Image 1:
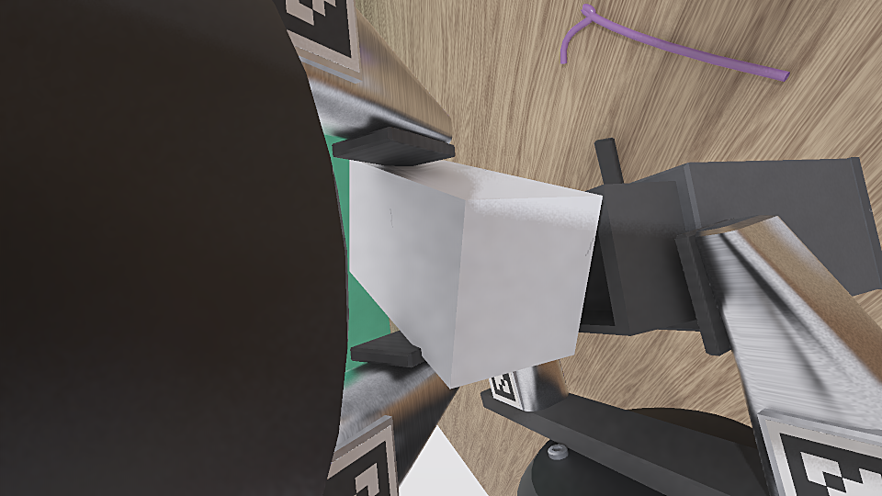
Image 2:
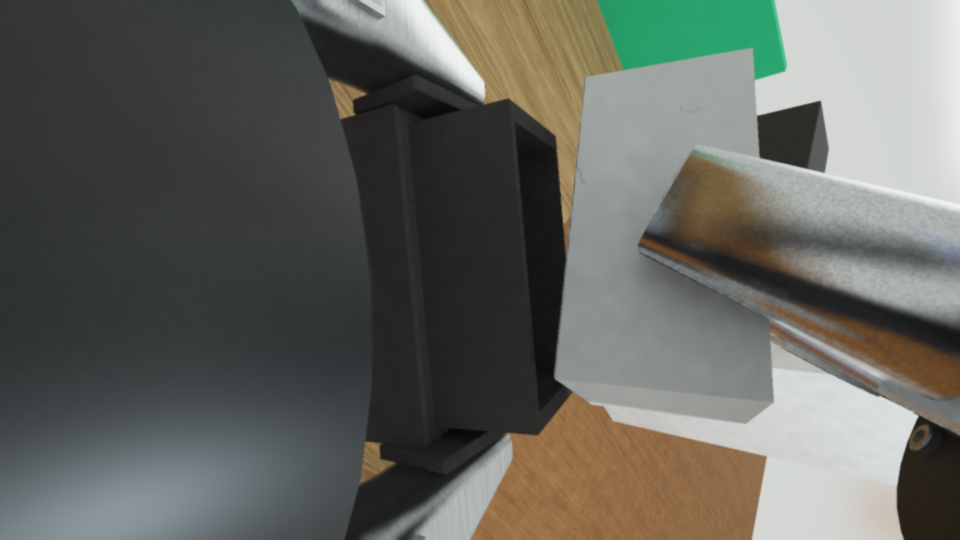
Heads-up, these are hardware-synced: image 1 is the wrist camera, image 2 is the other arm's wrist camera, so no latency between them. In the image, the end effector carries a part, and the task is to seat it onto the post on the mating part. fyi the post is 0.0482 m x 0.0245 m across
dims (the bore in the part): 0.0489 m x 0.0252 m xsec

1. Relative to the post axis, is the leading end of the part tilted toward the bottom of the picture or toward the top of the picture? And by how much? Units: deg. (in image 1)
Down, 0.6°
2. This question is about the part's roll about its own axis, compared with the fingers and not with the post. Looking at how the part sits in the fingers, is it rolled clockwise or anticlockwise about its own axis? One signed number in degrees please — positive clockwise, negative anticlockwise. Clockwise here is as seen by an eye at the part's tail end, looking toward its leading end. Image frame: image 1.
18.4
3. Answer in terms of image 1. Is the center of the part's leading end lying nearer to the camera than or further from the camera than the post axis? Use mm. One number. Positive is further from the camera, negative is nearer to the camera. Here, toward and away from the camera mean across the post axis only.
2.9
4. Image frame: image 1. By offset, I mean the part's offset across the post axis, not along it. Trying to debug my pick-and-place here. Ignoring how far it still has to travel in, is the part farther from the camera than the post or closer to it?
Farther
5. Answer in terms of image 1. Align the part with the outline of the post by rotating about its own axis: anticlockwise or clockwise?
Anticlockwise
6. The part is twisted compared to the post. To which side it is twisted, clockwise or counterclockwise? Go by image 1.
Clockwise
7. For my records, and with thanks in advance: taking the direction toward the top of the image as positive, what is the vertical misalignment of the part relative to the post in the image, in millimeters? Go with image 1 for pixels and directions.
+8.0 mm
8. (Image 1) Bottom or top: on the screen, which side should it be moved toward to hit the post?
bottom
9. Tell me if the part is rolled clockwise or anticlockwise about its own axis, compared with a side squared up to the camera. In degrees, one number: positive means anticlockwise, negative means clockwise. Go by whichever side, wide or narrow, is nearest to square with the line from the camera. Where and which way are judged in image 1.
-18.3
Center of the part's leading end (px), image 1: (497, 238)
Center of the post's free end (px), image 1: (529, 271)
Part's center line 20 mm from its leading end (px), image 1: (412, 245)
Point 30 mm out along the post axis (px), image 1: (394, 291)
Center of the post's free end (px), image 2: (548, 264)
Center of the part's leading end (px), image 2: (587, 246)
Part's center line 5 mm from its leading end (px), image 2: (616, 246)
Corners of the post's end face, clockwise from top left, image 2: (508, 98), (555, 136), (577, 386), (538, 435)
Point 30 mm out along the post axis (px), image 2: (757, 247)
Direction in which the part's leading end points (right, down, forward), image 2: [-0.91, 0.00, 0.42]
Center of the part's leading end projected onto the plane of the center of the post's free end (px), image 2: (559, 249)
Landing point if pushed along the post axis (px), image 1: (517, 236)
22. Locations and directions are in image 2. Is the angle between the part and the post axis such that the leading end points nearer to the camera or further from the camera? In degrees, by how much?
Nearer, 0.4°
